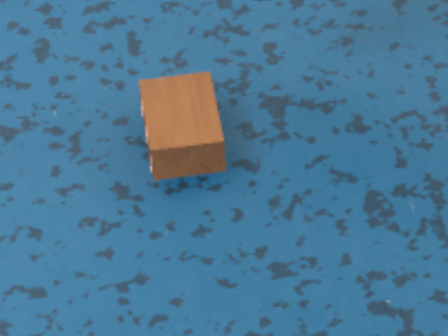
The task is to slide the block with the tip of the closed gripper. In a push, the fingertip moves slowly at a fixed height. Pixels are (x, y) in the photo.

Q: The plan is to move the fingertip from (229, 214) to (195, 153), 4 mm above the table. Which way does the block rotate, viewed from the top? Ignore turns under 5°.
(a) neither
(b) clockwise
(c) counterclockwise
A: a
